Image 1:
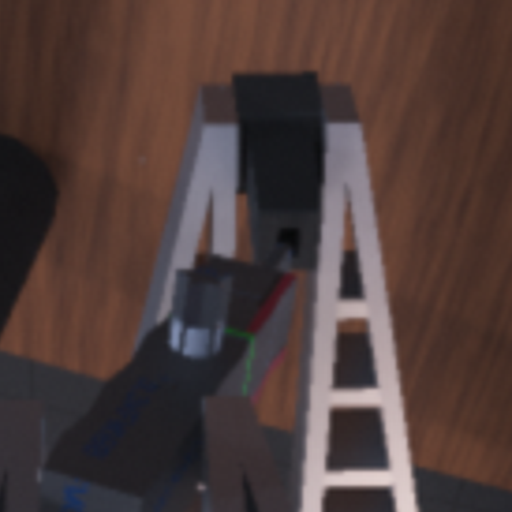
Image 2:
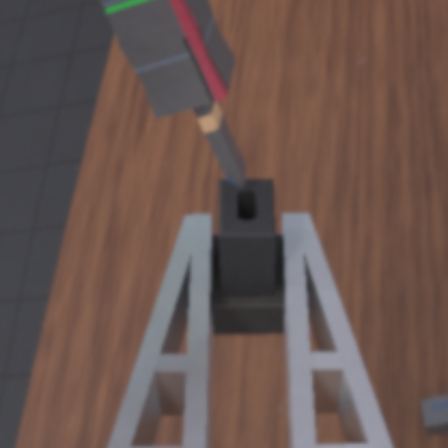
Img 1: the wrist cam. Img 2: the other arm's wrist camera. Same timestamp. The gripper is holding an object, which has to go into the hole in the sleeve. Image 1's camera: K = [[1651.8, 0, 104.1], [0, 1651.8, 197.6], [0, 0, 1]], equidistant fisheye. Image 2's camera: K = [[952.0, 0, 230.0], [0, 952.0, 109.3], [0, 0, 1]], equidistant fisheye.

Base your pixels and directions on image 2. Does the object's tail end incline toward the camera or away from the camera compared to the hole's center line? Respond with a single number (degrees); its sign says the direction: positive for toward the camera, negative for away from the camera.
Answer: -20

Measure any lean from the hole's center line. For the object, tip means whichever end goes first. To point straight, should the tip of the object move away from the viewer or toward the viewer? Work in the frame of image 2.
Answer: away

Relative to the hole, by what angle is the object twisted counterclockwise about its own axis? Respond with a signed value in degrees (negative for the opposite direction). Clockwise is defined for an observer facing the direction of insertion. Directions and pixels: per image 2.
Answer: -4

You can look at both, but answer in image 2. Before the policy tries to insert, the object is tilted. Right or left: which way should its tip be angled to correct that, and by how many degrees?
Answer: Left, 21 degrees

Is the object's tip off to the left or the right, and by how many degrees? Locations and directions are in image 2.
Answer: The right, 21°

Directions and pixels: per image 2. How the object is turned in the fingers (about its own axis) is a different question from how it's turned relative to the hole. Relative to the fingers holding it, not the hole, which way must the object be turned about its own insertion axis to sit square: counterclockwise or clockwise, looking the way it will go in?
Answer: Counterclockwise

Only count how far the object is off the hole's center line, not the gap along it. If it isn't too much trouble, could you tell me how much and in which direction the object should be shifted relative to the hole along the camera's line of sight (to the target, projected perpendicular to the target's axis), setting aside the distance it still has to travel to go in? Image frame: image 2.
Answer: 1 mm toward the camera

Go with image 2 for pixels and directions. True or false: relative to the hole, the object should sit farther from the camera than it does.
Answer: False
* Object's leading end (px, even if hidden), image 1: (285, 254)
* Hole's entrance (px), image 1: (288, 243)
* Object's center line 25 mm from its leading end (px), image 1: (216, 350)
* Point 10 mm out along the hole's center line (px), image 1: (296, 305)
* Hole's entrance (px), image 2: (246, 205)
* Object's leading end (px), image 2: (241, 181)
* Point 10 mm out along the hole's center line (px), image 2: (245, 156)
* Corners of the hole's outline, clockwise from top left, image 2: (236, 191), (256, 190), (257, 220), (236, 220)
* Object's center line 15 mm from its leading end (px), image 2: (194, 83)
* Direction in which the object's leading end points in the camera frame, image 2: [0.38, 0.82, 0.44]
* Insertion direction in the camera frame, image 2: [0.02, 0.67, 0.74]
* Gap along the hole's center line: 3 mm
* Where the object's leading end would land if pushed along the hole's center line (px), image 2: (241, 197)
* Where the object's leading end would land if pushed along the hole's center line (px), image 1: (283, 234)

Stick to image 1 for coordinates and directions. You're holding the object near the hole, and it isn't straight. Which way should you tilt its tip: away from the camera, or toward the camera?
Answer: toward
